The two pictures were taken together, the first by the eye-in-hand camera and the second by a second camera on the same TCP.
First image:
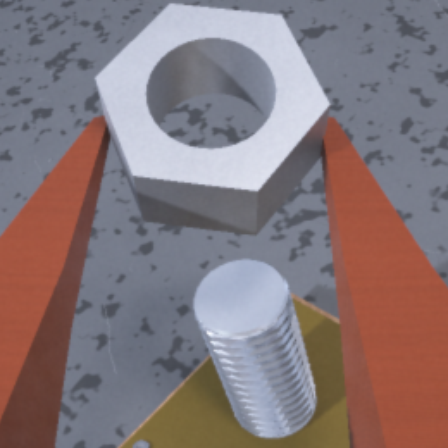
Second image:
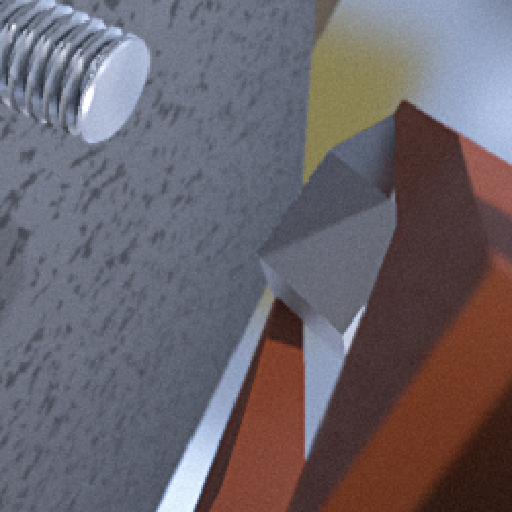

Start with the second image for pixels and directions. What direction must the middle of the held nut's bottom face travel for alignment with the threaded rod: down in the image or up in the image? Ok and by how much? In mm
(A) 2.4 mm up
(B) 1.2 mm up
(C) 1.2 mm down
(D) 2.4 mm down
A
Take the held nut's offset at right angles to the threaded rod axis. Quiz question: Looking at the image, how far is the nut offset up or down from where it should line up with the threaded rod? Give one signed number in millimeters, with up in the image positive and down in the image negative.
-2.4 mm
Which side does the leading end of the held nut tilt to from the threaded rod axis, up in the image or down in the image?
up
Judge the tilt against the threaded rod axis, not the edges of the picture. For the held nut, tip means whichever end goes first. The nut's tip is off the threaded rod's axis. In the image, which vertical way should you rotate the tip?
Down
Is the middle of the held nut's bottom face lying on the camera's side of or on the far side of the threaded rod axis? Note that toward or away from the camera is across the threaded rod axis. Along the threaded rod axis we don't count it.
far side
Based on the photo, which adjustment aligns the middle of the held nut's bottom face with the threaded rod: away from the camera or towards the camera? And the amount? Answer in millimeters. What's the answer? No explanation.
towards, 4.0 mm
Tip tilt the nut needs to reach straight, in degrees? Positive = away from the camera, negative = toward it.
-13°
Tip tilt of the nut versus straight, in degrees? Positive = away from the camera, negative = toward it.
+13°
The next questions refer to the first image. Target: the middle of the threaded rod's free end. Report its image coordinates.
(240, 295)
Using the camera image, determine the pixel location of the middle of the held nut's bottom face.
(214, 143)
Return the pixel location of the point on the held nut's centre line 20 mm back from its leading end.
(211, 92)
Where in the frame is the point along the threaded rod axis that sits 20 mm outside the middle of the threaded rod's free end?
(223, 242)
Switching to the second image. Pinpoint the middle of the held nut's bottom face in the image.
(334, 200)
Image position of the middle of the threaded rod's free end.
(119, 91)
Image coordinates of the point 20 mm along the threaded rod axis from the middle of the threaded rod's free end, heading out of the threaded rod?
(207, 130)
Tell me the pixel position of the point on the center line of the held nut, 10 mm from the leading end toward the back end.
(372, 233)
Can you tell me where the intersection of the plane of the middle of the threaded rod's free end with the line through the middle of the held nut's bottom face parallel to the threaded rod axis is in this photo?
(121, 105)
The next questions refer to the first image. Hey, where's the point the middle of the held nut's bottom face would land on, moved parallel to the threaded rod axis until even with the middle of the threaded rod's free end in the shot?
(255, 283)
